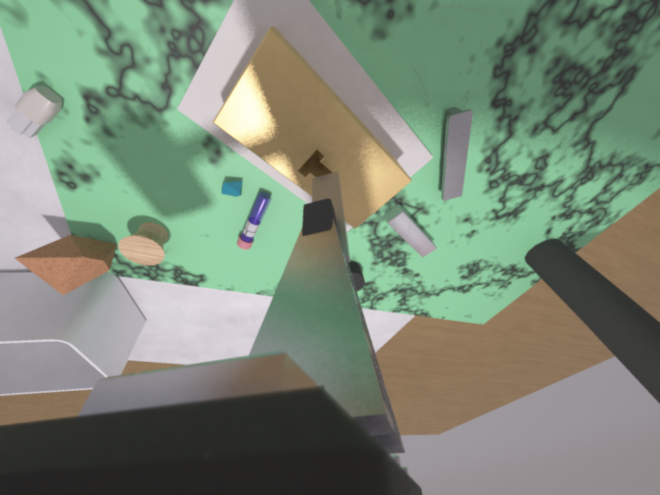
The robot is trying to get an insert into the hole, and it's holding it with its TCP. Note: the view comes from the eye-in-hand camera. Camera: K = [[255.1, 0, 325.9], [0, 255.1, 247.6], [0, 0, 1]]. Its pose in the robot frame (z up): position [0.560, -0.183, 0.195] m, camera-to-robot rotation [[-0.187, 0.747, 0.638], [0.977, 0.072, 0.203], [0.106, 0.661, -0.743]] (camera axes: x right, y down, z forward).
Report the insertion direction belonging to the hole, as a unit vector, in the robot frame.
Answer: [0.00, 0.00, -1.00]
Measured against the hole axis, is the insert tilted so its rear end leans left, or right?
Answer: Left
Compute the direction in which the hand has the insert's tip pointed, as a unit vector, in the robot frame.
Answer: [-0.08, 0.06, -0.99]
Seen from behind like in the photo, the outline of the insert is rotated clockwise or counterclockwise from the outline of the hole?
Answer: clockwise
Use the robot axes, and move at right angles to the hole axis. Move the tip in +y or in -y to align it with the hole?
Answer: -y
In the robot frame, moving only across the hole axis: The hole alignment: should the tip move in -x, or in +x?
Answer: -x
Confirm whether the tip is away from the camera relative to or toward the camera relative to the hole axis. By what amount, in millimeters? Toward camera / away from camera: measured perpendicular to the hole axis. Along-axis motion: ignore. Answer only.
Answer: Away, 6.2 mm
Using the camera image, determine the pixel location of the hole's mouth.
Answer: (317, 170)
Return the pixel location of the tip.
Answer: (328, 185)
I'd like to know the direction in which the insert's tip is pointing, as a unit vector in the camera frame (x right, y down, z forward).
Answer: [-0.03, -0.72, 0.70]
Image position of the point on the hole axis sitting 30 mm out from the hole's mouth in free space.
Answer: (322, 193)
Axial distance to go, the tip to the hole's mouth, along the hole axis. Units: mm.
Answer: 10.9 mm
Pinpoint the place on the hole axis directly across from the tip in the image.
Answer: (319, 177)
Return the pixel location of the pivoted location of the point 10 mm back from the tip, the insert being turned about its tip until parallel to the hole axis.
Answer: (330, 193)
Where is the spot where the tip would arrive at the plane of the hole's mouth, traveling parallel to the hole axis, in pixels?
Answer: (326, 177)
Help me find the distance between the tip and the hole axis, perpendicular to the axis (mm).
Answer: 7.7 mm
